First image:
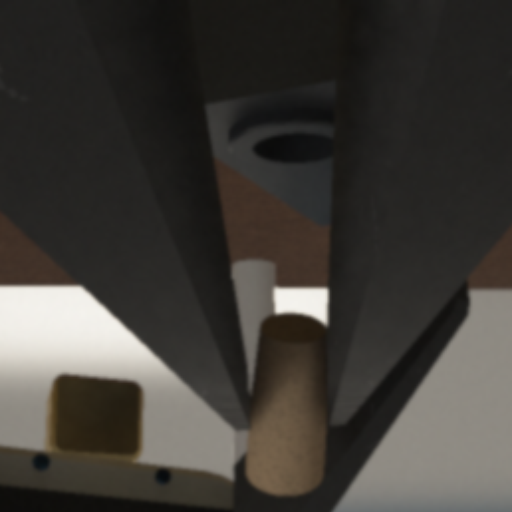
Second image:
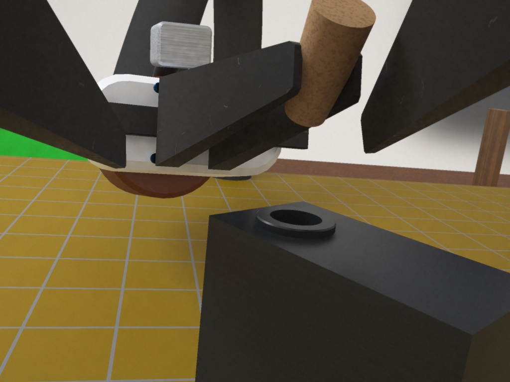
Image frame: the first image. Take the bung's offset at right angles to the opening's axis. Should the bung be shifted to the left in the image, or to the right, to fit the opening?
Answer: It should be shifted to the right.
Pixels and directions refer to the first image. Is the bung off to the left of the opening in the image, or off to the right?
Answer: It's off to the left.
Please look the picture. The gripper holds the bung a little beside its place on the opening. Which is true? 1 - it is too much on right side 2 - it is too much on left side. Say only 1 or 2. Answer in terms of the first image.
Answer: 2
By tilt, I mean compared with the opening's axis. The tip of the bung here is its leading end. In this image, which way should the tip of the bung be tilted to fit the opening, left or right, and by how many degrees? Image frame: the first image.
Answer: Left, 4.8 degrees
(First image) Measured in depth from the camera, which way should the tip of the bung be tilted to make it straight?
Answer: Away from the camera
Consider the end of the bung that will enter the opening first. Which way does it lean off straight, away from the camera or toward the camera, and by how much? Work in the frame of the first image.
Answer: Toward the camera, 34.8°
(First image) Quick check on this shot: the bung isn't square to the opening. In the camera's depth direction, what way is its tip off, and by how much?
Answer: Toward the camera, 34.8°
